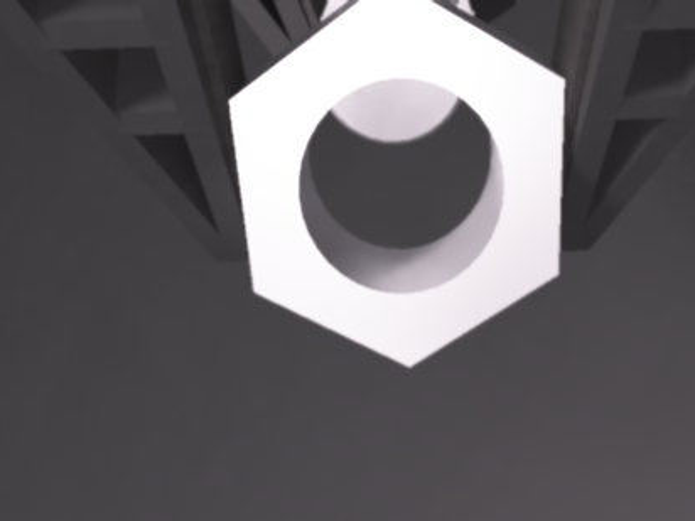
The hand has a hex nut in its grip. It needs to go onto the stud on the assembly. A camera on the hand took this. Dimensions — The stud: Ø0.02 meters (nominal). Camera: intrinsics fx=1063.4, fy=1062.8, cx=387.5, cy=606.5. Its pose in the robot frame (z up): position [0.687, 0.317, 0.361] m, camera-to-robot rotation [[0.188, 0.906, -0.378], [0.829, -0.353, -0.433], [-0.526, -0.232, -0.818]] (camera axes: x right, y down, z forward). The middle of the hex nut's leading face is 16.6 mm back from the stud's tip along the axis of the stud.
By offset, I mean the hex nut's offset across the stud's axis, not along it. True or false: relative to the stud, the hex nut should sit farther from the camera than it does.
False

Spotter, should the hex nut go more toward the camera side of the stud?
Yes

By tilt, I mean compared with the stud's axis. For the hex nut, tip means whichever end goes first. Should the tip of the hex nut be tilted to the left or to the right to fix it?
The tip should be tilted to the right.

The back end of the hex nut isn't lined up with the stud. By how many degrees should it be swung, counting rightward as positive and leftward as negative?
-2°

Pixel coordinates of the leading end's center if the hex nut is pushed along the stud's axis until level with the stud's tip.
[409, 105]

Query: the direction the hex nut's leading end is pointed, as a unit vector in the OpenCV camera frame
[0.00, -0.56, 0.83]

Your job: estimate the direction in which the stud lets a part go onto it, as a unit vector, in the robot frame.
[-0.88, 0.00, -0.47]

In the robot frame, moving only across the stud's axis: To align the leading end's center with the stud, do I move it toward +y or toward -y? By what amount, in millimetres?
+y, 1 mm

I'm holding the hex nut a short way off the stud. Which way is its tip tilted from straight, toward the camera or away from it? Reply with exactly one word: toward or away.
away

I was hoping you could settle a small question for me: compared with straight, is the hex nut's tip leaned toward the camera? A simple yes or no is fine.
No

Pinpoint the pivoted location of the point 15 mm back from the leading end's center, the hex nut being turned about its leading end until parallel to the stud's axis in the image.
[389, 212]

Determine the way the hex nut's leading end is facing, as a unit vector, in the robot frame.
[-0.82, -0.16, -0.55]

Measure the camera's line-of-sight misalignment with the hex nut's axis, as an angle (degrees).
11°

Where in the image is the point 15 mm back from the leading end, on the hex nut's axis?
[400, 186]

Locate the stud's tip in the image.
[391, 65]
